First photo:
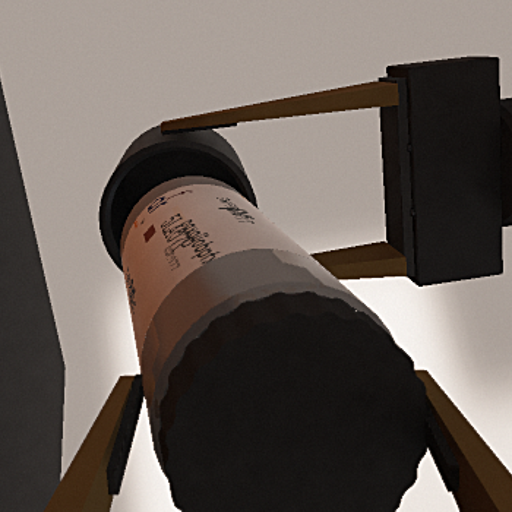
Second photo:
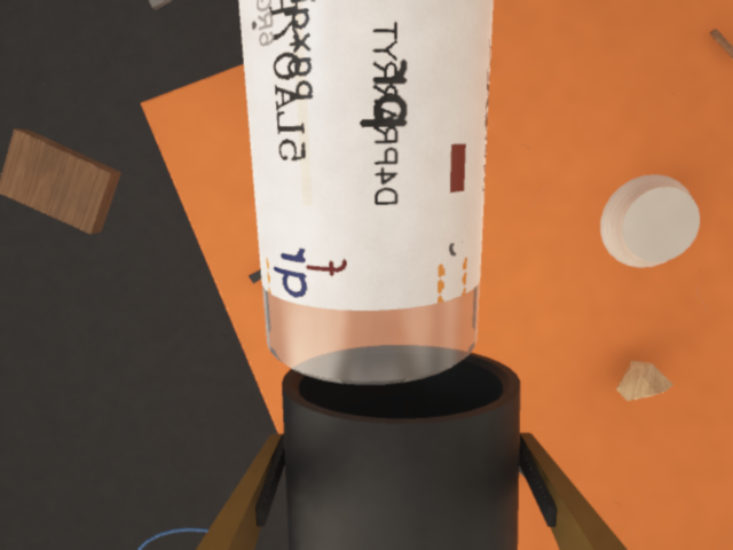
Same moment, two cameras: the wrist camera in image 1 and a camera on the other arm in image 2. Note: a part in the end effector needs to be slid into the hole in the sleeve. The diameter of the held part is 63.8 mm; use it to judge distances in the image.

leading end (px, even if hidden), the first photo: [191, 244]
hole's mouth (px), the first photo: [178, 219]
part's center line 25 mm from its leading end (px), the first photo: [201, 262]
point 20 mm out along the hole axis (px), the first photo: [178, 231]
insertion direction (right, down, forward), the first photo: [-0.03, -0.19, 0.98]
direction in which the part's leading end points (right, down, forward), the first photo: [-0.18, -0.16, 0.97]
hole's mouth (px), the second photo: [399, 375]
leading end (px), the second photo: [371, 337]
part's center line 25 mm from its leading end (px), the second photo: [370, 259]
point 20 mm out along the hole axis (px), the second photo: [398, 314]
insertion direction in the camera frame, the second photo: [0.02, 0.99, 0.12]
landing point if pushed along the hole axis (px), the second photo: [372, 380]
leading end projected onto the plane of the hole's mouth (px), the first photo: [191, 235]
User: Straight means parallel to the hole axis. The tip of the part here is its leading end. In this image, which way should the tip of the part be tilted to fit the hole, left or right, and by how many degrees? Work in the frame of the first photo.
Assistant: Right, 9 degrees
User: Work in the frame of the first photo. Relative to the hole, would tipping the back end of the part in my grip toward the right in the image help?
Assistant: No
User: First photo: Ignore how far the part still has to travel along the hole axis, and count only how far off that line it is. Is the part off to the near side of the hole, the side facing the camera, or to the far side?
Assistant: far
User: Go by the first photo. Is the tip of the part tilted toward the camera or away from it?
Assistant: away
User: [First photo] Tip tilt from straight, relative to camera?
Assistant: 2° away from the camera.
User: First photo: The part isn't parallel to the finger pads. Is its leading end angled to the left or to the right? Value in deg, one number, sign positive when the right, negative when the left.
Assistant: -14
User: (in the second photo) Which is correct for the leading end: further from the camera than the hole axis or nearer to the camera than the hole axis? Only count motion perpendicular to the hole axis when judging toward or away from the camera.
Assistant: nearer
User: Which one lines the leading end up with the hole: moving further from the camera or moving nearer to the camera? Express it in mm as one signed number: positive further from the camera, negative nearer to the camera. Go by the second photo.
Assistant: 4.9
